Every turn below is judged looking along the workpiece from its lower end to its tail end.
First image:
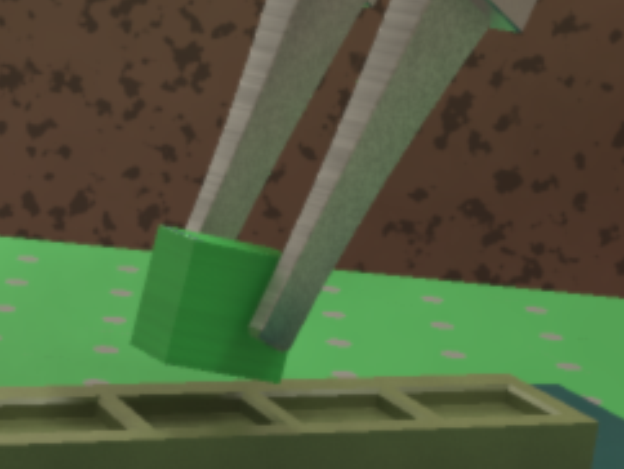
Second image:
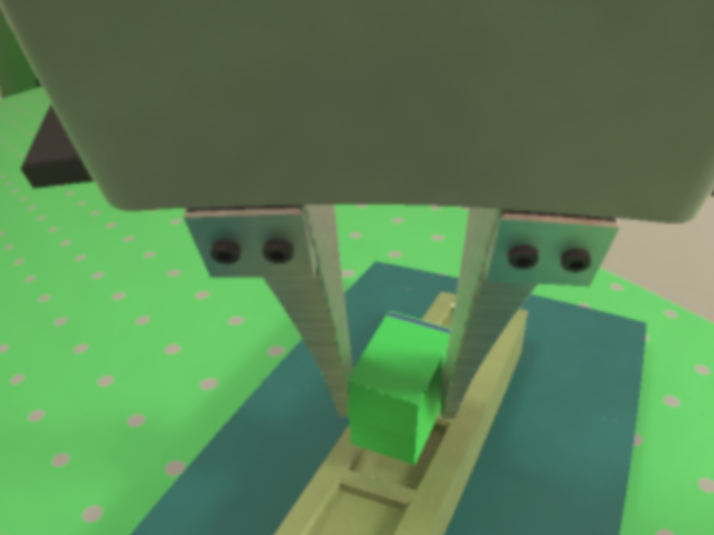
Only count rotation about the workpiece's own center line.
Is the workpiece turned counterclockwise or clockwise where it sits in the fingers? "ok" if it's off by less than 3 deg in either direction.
Counterclockwise
